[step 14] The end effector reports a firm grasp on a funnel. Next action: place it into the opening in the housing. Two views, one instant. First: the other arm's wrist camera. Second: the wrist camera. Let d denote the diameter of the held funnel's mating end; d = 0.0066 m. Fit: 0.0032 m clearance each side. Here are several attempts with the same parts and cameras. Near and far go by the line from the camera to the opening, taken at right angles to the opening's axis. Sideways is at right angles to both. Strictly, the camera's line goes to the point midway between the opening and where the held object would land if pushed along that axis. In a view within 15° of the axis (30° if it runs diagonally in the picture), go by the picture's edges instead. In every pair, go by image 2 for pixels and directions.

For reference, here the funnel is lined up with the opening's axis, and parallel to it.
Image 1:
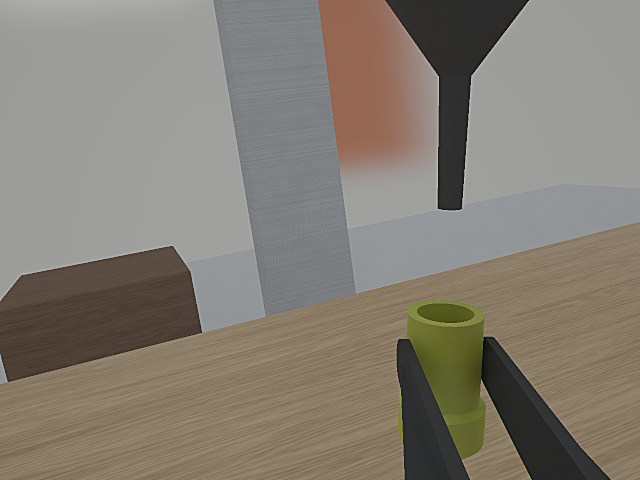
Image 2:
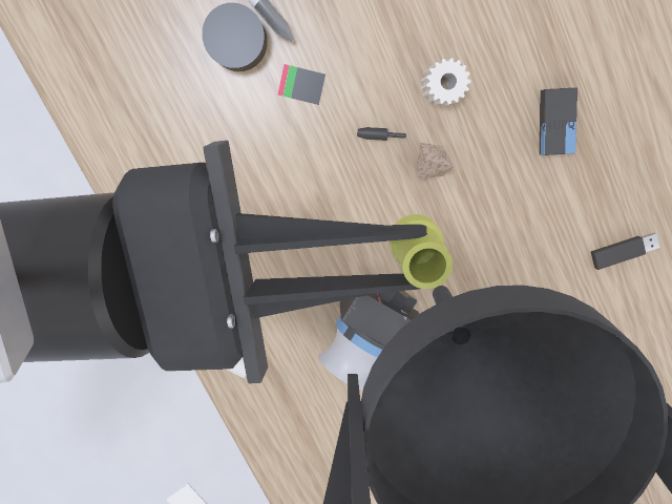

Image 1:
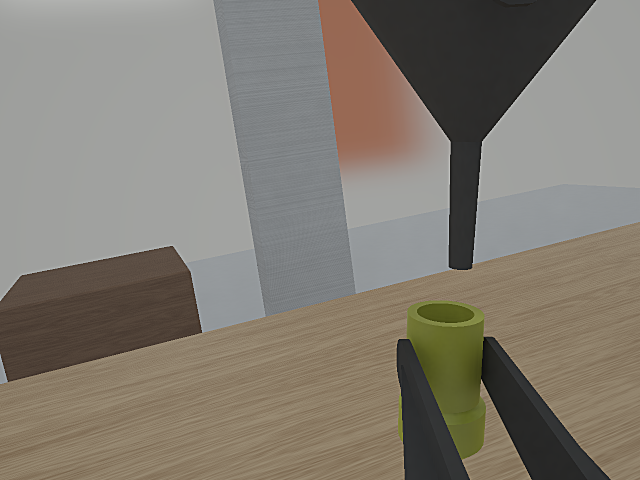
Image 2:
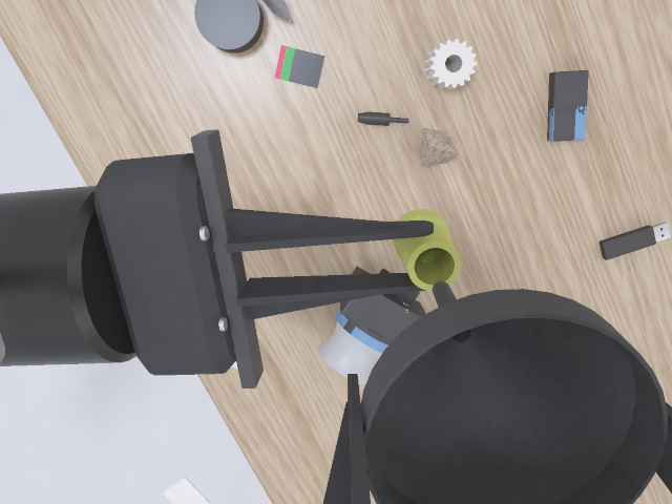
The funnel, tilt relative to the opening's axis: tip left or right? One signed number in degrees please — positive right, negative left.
0
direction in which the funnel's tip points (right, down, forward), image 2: [-0.01, -0.35, 0.93]

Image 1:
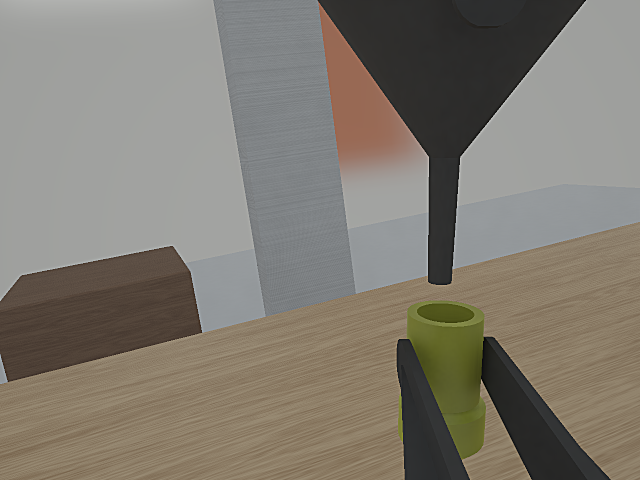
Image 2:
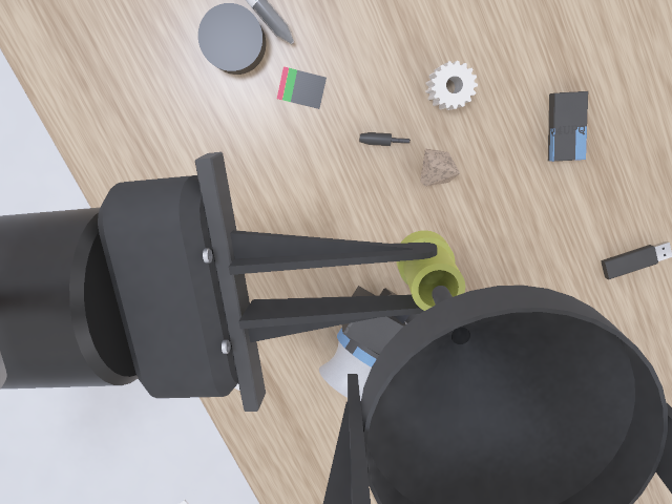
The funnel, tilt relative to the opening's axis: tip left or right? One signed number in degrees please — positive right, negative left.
0
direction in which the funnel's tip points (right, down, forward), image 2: [-0.02, -0.33, 0.95]

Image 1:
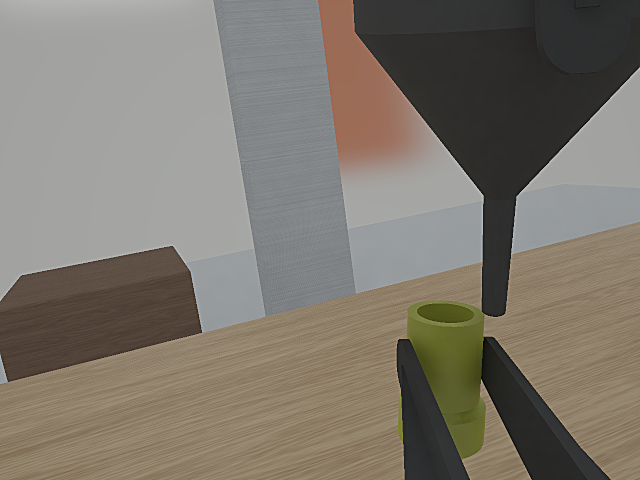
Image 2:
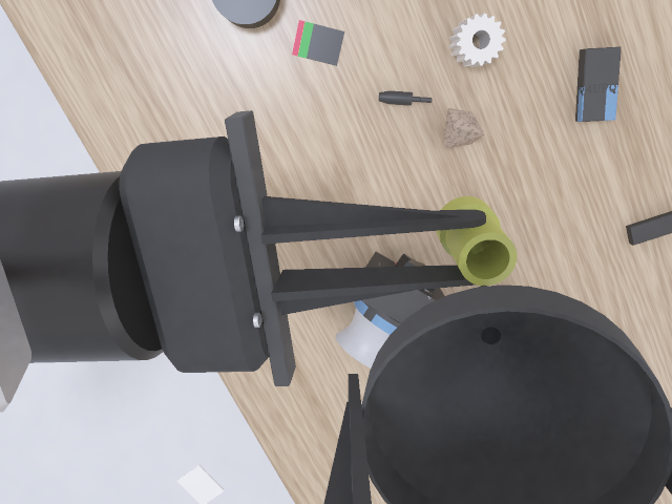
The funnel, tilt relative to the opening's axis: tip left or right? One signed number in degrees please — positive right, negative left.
8
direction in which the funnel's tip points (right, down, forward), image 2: [0.18, -0.33, 0.93]

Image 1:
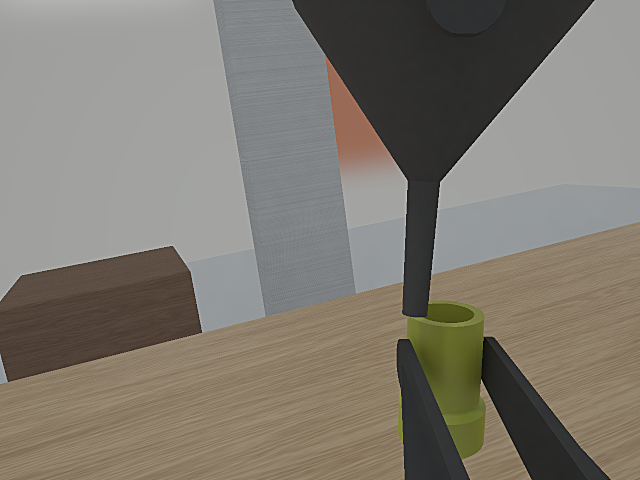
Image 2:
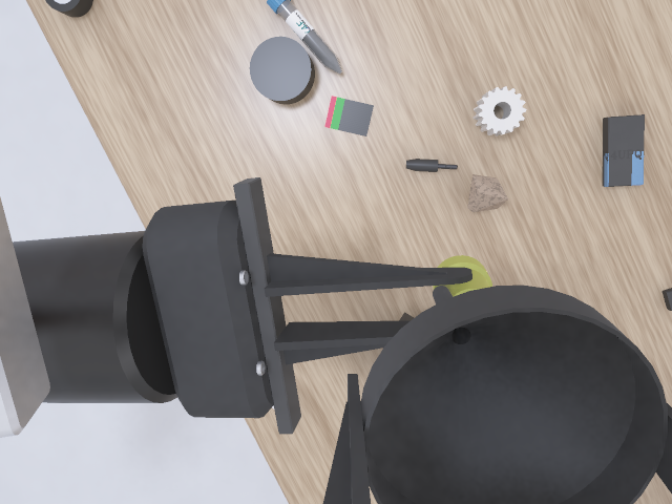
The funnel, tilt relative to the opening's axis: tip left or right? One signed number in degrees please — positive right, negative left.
-4
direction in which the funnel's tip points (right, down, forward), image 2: [-0.01, -0.33, 0.95]

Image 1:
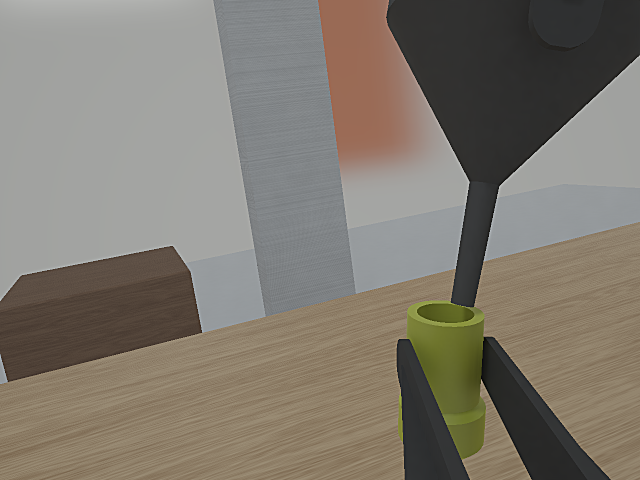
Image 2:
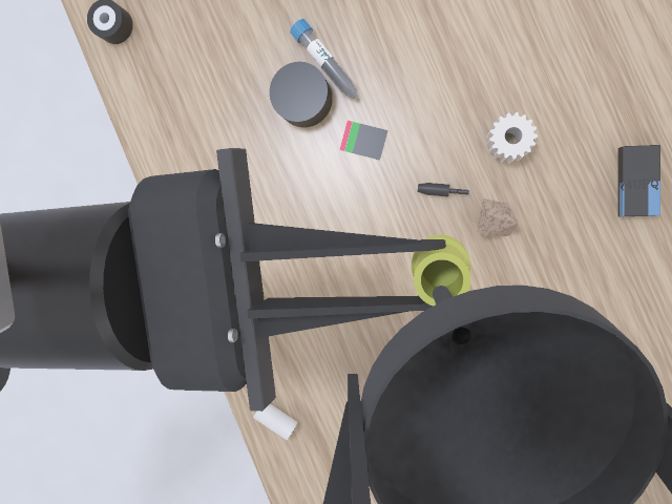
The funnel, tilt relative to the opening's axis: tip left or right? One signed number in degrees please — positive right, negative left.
-10
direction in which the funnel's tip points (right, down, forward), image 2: [-0.01, -0.33, 0.95]
